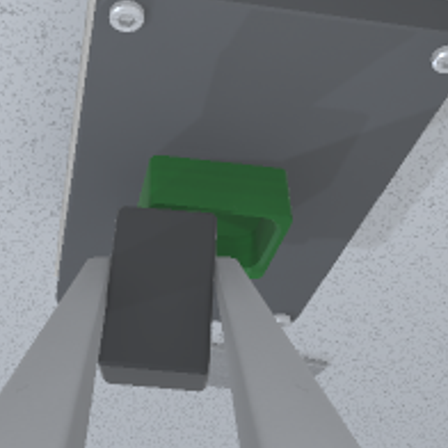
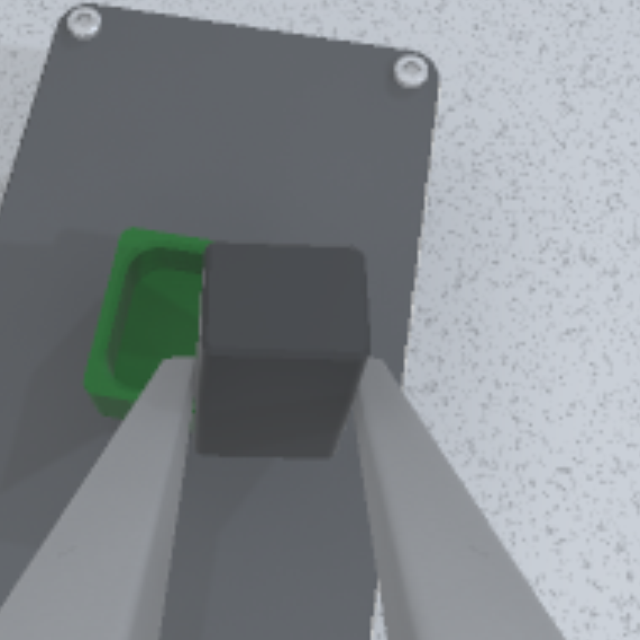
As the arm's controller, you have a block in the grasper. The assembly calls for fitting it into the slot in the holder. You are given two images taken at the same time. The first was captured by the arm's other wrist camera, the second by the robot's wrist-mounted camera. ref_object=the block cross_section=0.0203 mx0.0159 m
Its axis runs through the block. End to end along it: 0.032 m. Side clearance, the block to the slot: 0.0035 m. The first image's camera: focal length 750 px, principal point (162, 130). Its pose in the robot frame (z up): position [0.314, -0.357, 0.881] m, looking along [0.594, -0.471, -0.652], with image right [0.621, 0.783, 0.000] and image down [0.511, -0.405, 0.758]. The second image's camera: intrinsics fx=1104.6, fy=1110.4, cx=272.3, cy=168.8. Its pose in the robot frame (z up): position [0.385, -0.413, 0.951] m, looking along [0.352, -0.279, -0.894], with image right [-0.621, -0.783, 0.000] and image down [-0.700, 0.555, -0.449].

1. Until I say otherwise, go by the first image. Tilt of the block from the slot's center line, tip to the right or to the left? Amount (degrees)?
5° right
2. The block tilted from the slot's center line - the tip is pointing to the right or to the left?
right
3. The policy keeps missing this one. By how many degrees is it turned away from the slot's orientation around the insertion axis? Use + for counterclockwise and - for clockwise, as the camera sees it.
10°
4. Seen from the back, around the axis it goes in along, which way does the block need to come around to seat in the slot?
Clockwise
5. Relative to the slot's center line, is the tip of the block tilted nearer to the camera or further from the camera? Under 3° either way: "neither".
nearer
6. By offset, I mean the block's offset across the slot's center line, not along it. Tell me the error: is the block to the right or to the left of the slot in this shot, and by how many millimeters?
To the left, 9 millimeters
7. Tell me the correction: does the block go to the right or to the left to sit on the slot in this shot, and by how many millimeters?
To the right, 9 millimeters
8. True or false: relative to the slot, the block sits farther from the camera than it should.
False
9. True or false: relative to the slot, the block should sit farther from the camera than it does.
True
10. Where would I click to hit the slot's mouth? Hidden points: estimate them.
(209, 243)
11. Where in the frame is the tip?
(167, 224)
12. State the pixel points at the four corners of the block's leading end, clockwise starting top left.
(120, 205), (214, 213), (210, 240), (124, 234)
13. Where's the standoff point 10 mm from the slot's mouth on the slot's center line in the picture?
(211, 283)
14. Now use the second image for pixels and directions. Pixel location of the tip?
(265, 406)
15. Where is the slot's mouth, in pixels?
(202, 322)
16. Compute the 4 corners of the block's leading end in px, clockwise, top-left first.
(201, 358), (328, 362), (331, 456), (198, 452)
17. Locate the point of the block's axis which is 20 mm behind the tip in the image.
(277, 341)
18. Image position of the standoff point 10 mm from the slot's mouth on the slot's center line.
(198, 300)
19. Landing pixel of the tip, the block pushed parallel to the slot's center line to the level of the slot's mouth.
(265, 413)
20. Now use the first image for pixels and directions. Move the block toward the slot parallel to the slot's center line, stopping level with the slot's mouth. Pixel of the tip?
(167, 208)
